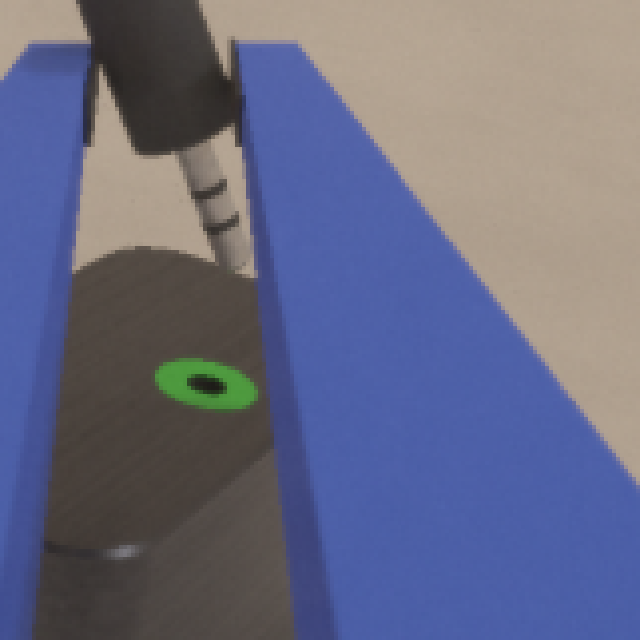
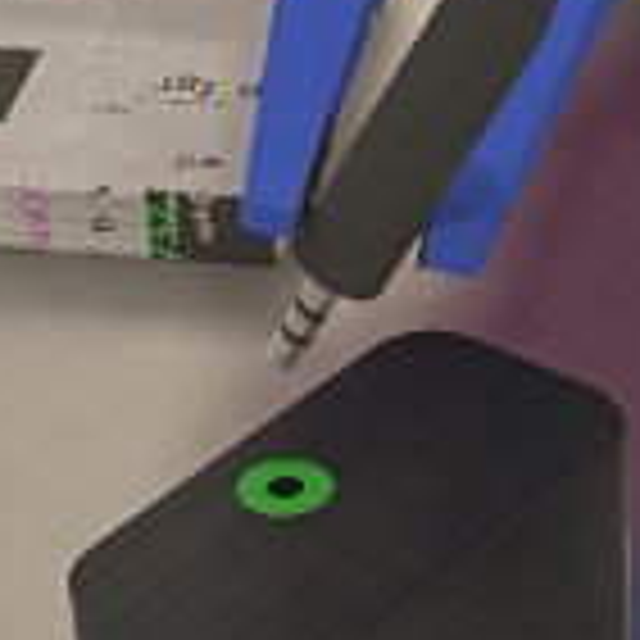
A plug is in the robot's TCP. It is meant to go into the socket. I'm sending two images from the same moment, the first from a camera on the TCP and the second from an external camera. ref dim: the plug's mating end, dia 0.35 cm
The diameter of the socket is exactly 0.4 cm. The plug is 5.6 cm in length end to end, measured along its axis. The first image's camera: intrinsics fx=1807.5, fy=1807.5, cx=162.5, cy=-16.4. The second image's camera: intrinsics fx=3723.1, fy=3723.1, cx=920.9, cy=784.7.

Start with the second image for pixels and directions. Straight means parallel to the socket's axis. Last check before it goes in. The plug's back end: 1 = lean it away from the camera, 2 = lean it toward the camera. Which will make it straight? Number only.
1

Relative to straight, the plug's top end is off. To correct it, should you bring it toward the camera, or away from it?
away
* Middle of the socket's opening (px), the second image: [285, 487]
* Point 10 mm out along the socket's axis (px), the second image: [278, 407]
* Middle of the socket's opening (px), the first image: [206, 384]
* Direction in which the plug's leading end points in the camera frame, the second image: [-0.53, 0.64, 0.56]

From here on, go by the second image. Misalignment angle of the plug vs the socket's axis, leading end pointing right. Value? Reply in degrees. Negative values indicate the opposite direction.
-29

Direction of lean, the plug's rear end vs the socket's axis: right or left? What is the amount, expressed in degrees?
29° right
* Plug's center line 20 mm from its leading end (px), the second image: [365, 221]
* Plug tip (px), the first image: [237, 264]
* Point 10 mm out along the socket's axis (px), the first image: [225, 289]
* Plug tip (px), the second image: [277, 362]
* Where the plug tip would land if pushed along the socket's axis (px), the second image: [287, 472]
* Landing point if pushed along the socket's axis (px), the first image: [210, 398]

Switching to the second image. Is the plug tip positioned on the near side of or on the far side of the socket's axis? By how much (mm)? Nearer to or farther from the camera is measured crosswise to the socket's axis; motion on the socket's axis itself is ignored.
2.7 mm to the far side

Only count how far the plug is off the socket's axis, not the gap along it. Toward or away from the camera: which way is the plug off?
Away from the camera
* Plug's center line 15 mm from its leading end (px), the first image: [182, 119]
